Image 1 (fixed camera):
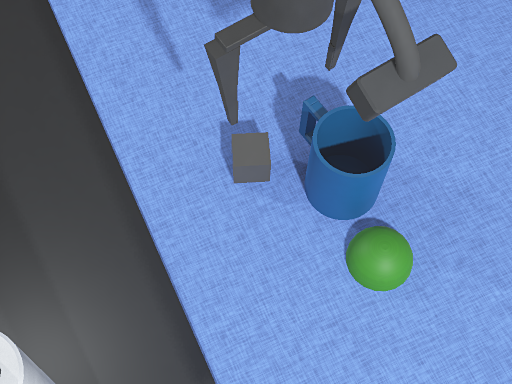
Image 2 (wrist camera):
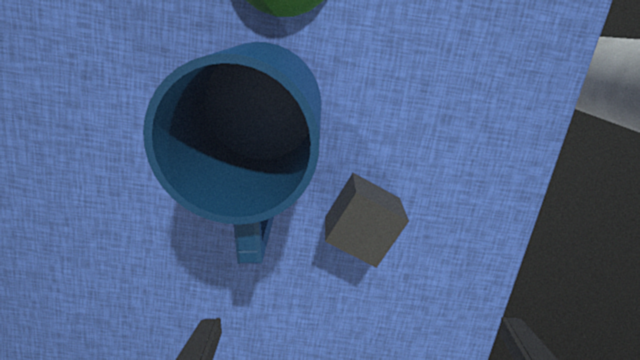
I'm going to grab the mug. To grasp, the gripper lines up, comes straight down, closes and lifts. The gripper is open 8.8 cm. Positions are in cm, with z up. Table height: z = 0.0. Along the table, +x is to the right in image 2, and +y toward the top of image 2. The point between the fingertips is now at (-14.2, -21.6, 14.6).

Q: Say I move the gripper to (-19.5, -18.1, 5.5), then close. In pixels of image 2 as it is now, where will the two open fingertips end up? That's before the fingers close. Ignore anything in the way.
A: (147, 141) and (329, 140)

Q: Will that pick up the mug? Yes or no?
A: Yes

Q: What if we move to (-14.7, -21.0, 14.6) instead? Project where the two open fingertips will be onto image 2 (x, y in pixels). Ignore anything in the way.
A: (203, 308) and (485, 307)

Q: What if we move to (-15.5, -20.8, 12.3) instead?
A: (198, 264) and (443, 263)
